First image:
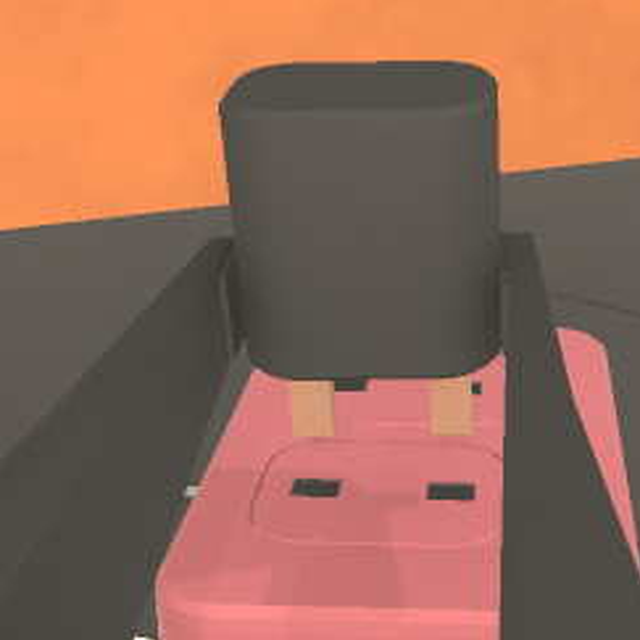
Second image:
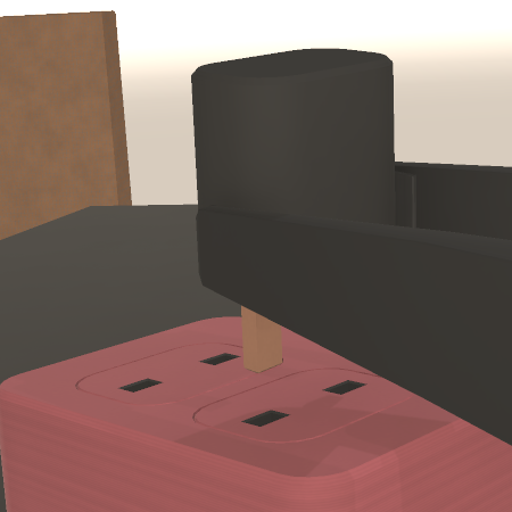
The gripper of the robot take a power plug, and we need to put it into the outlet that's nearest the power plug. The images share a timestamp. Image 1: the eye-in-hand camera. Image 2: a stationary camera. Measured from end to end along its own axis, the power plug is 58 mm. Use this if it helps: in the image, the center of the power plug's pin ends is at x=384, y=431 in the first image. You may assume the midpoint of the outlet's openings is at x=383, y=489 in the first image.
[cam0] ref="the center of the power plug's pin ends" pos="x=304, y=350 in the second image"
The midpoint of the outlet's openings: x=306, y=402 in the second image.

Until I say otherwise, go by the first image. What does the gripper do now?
Tilt the power plug's tail end 3° right and 5° farther from the camera, pivoting on its leading end. Then slide it straight in.
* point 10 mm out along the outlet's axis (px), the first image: x=383, y=434
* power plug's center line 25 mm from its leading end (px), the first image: x=374, y=291
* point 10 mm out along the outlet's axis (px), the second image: x=303, y=353
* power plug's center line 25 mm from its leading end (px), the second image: x=300, y=229
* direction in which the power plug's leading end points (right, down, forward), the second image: [0.01, 0.97, 0.24]
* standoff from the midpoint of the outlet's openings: 10.6 mm
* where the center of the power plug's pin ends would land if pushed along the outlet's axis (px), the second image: x=307, y=402
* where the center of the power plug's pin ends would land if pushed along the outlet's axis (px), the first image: x=384, y=490
